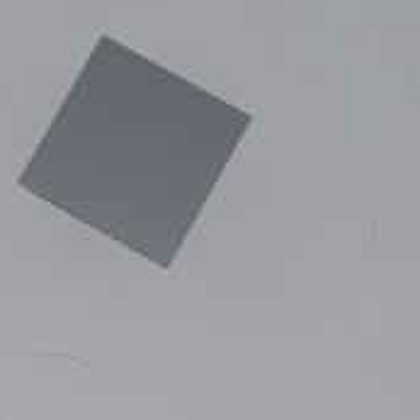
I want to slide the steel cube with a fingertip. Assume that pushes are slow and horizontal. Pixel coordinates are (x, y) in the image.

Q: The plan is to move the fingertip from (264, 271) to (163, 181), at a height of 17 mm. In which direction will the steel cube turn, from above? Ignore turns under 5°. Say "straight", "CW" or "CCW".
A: straight
